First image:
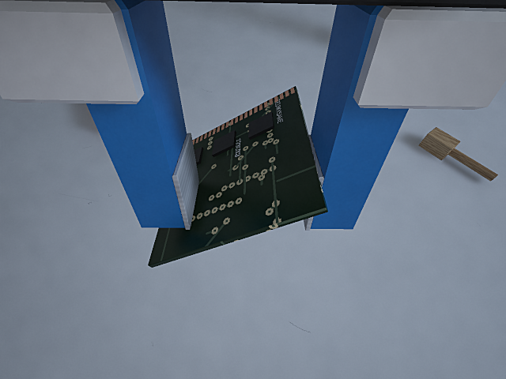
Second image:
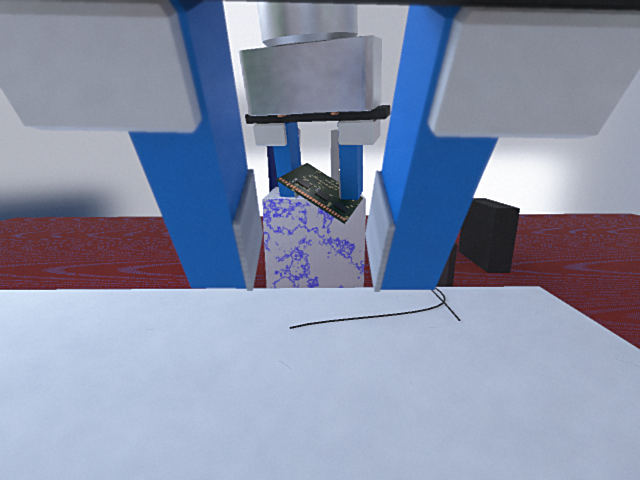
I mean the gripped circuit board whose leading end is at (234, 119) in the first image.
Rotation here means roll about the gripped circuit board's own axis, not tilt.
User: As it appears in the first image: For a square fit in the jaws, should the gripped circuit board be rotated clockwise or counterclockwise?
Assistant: clockwise
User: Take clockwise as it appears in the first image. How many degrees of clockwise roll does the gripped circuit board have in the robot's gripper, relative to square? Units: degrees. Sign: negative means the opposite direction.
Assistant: -31
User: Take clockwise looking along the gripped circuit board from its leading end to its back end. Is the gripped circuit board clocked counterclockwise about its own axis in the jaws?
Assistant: no
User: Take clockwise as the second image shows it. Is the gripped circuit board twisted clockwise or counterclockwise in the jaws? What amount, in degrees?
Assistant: clockwise, 31°
